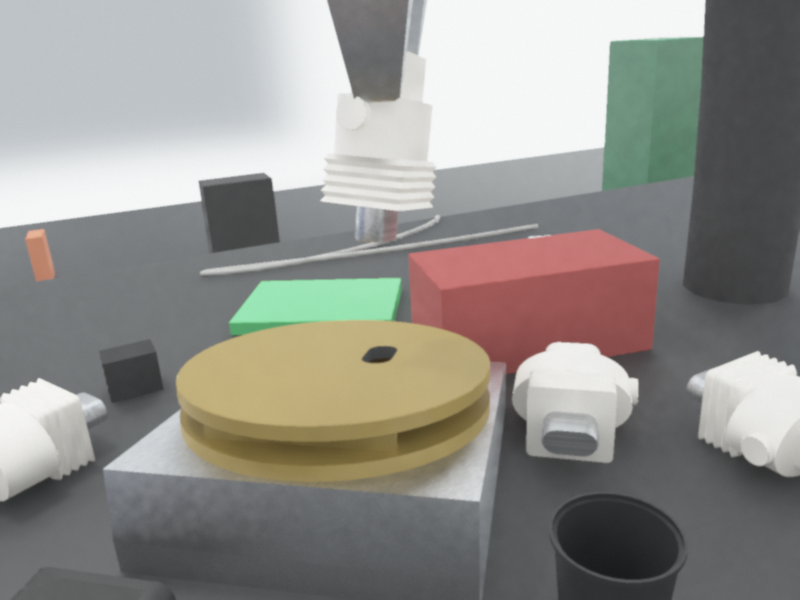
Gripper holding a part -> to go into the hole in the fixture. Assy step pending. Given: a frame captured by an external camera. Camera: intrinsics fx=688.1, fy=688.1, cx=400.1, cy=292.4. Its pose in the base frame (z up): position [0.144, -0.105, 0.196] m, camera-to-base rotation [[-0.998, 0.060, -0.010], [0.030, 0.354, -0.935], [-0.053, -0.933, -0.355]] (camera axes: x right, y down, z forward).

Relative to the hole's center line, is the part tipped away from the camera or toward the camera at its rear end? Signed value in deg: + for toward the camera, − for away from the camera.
-1

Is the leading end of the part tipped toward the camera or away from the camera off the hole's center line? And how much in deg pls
toward, 1 degree

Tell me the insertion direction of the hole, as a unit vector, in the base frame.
[0.03, 0.13, -0.99]

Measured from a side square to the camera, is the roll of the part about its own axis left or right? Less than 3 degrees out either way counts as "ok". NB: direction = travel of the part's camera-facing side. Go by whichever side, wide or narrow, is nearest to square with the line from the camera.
left

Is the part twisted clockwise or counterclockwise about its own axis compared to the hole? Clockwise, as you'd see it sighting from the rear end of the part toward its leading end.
clockwise

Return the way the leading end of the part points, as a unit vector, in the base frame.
[0.14, 0.15, -0.98]

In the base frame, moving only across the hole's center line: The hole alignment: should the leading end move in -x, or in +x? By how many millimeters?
-x, 0.1 mm

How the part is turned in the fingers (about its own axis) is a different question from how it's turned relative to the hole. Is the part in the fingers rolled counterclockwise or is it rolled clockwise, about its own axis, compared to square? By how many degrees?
clockwise, 18 degrees

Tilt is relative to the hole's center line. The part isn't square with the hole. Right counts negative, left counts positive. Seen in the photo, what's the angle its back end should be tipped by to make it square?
7°

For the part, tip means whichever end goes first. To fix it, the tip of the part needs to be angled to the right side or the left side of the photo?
It needs to be angled to the right side.

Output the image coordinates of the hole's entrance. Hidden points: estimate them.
(379, 354)

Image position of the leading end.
(375, 239)

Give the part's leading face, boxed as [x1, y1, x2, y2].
[355, 236, 394, 242]

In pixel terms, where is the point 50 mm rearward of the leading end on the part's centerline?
(384, 124)

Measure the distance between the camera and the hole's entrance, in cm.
32.0 cm

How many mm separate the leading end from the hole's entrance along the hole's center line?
53.8 mm

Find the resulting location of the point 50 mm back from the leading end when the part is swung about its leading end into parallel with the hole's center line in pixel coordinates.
(371, 123)

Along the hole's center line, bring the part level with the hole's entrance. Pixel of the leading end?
(379, 354)
